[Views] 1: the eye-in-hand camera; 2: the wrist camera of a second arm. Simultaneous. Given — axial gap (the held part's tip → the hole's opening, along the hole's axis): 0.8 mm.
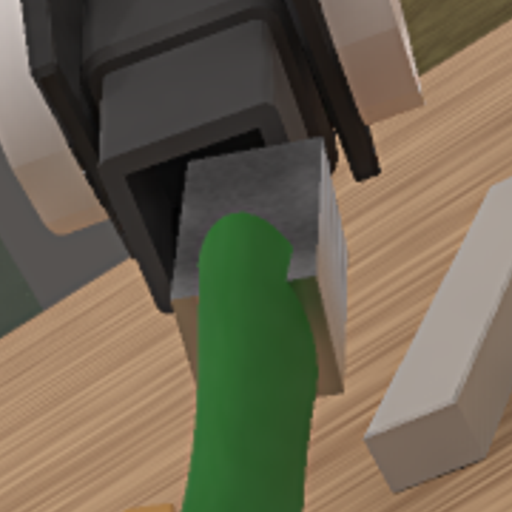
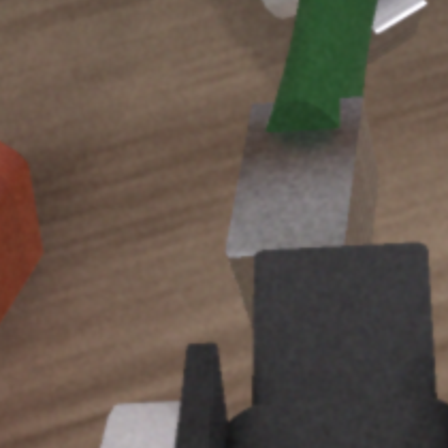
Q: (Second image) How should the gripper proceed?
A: Swing the held part's rear end 7 degrees left and 3 degrees to the near side, pivoting on its tip. Turn it 7 degrees counterclockwise, as seen from its rear end. Shift the held part 3.4 mm right. Then guide it straight in.
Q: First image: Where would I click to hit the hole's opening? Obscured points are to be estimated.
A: [215, 212]
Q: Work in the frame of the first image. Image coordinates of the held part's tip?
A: [269, 203]
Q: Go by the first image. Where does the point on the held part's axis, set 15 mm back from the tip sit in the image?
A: [258, 355]
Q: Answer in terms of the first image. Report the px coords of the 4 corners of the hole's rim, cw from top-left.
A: [123, 175], [259, 127], [304, 248], [173, 293]
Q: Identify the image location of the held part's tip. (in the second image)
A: [295, 291]
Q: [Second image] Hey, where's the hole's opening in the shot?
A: [344, 297]
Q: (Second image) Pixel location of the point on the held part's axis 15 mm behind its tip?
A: [318, 134]
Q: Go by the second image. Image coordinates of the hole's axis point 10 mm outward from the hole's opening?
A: [341, 183]
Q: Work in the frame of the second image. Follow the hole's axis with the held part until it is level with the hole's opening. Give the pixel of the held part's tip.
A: [295, 301]
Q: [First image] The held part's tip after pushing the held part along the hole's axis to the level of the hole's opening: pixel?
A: [268, 197]
